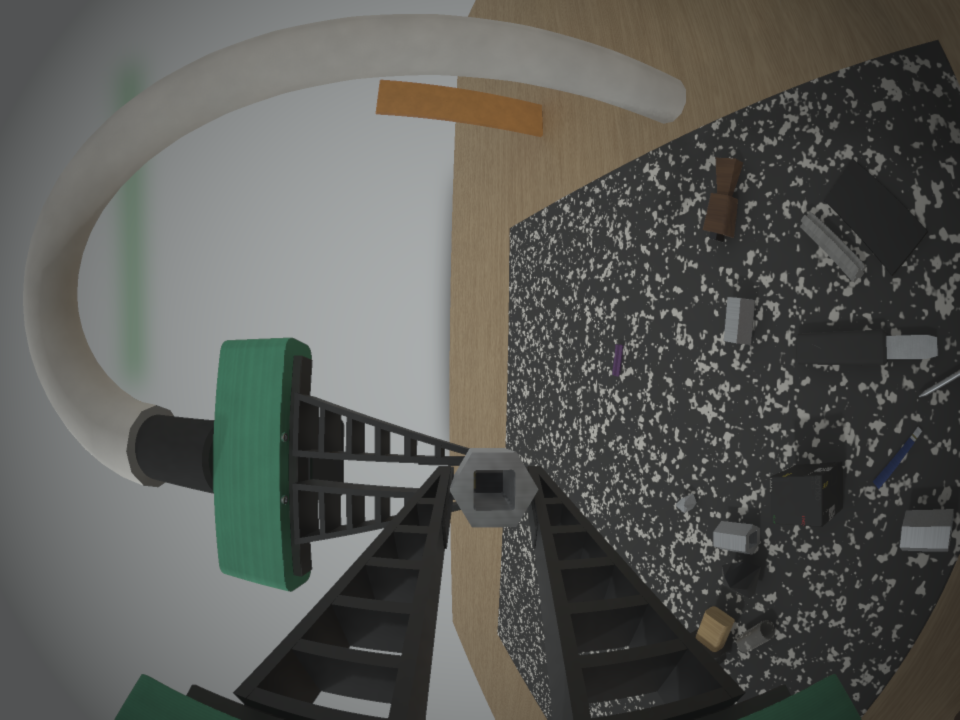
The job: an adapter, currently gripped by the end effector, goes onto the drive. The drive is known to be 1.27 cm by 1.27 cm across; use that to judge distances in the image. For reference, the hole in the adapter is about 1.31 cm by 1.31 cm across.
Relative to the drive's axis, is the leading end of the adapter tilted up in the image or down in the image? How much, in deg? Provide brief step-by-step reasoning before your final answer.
Leading end at [487, 477]
30 mm back along its center line: [492, 487]
If it were straight, that would be at [489, 487]
The difference has a component of 0.1 px up in the image
At about 2.95 px/mm, that's 0.1 / 2.95 = 0.0 mm
Its back end leans asin(0.0 / 30) = 0° that way
=> 0°
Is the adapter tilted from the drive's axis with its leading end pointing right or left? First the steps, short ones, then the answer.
Leading end at [487, 477]
30 mm back along its center line: [492, 487]
If it were straight, that would be at [489, 487]
The difference has a component of 3.1 px right
At about 3.03 px/mm, that's 3.1 / 3.03 = 1.0 mm
Its back end leans asin(1.0 / 30) = 2° that way, so its leading end points left
=> left
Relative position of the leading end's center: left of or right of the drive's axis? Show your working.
Leading end at [487, 477], drive at [490, 487]
Gap along the axis ≈ 2.6 mm
Pushed straight on, it lands at [486, 476]
Its miss has a component of 3.9 px left
Scale that way ≈ 2.42 px/mm
Offset = 3.9 / 2.42 = 1.6 mm
=> left
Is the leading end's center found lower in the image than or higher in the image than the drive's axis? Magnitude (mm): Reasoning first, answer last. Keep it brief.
Leading end at [487, 477], drive at [490, 487]
Gap along the axis ≈ 2.6 mm
Pushed straight on, it lands at [486, 476]
Its miss has a component of 10.8 px up in the image
Scale that way ≈ 2.36 px/mm
Offset = 10.8 / 2.36 = 4.6 mm
=> 4.6 mm higher
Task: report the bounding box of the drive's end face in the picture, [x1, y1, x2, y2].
[475, 472, 506, 502]
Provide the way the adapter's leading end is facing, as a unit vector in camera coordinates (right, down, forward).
[-0.04, 0.19, 0.98]
